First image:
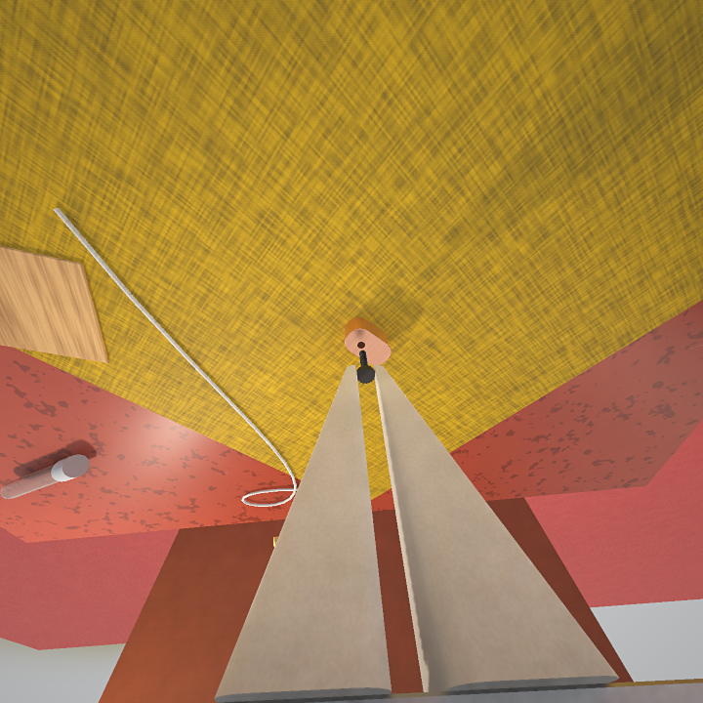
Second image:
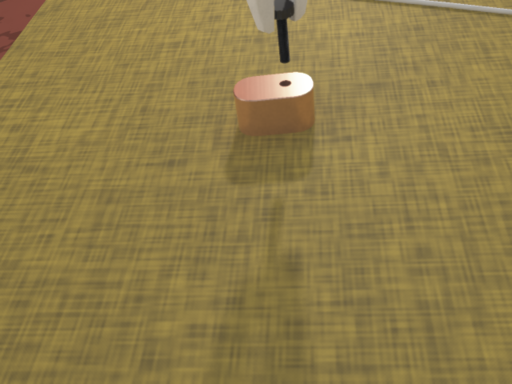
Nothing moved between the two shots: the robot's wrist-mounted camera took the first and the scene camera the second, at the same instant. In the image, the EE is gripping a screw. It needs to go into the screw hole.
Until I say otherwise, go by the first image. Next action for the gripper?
Move the screw 1 mm farther from the camera. Then slide it straight in.
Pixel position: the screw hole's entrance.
x=361, y=345
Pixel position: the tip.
x=362, y=352
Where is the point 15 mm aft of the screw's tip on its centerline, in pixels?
x=364, y=367
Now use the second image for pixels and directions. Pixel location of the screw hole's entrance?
x=285, y=83
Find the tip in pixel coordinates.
x=285, y=61
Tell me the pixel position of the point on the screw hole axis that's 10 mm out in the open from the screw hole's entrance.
x=283, y=60
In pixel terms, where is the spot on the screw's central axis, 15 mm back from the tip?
x=282, y=24
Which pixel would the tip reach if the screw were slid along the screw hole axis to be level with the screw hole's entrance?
x=286, y=84
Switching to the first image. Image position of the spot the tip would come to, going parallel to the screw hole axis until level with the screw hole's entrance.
x=361, y=343
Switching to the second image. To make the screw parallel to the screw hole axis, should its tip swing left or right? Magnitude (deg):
0.0°
